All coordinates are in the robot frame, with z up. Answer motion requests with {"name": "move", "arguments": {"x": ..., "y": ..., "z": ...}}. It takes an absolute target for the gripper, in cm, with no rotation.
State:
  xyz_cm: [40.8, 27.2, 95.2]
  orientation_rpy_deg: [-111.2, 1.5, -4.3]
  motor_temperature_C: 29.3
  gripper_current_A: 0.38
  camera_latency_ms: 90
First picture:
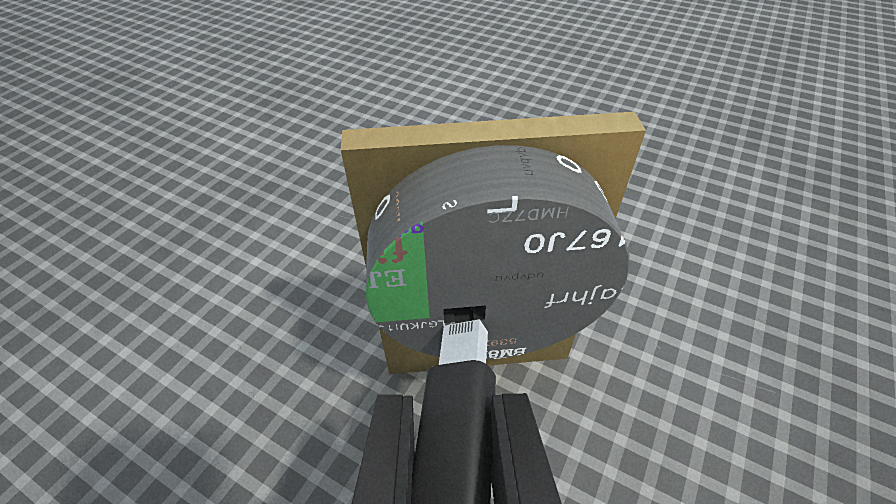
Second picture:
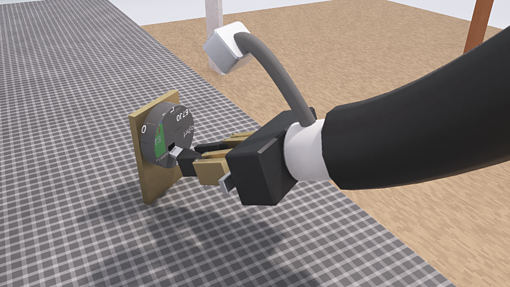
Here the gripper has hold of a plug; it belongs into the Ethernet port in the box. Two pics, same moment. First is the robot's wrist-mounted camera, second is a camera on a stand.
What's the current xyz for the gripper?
[40.8, 27.2, 95.2]
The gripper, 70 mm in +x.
{"name": "move", "arguments": {"x": 47.8, "y": 27.2, "z": 95.2}}
